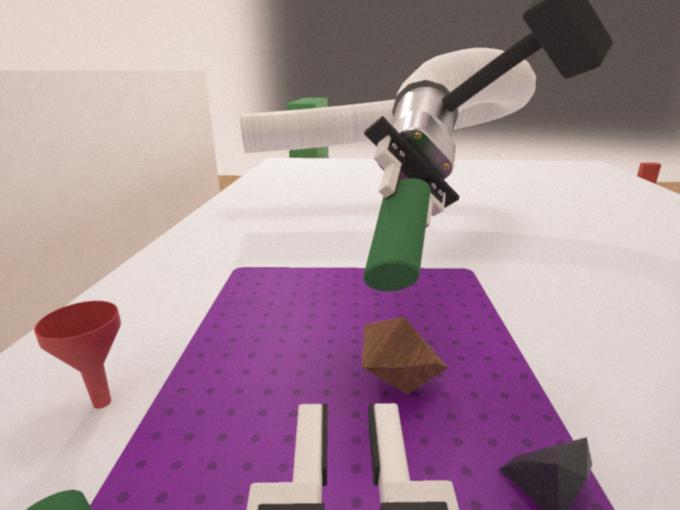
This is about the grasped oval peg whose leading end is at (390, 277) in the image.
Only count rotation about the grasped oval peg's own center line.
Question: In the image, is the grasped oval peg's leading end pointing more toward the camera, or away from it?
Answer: Toward

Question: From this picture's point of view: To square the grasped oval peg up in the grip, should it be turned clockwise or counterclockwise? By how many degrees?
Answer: Counterclockwise, 11.1°
